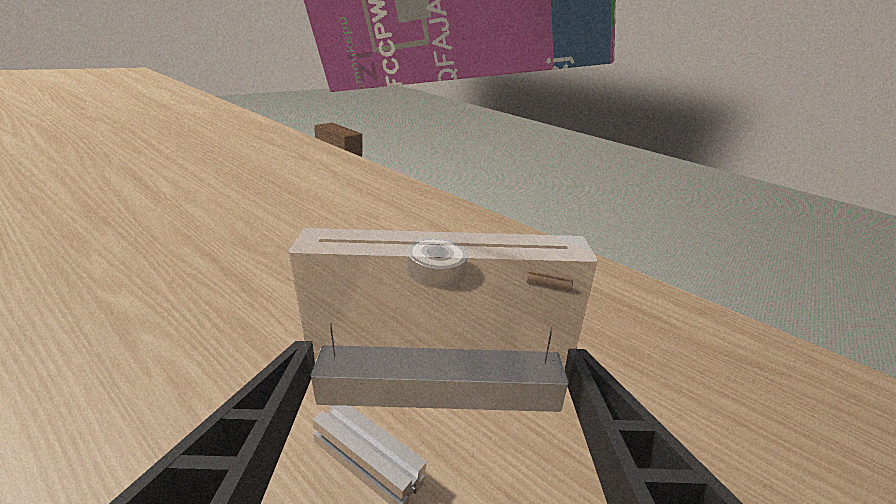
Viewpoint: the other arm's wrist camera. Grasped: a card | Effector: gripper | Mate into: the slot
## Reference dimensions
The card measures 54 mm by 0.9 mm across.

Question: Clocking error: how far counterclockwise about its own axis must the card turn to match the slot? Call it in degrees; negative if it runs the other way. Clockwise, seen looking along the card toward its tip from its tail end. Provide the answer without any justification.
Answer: 29

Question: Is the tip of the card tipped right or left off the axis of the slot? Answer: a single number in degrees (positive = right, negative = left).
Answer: 11

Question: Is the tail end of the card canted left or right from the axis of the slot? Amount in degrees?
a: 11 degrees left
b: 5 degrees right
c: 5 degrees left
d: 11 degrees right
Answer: a

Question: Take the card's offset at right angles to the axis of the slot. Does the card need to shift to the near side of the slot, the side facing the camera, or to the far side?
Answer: far

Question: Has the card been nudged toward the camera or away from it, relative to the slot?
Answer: Toward it
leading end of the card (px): (445, 80)
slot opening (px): (443, 243)
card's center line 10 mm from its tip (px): (434, 14)
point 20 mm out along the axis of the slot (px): (445, 154)
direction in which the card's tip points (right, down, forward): [0.17, 0.86, 0.48]
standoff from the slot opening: 34 mm
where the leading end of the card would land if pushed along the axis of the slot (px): (441, 253)
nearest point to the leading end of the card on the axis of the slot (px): (448, 76)
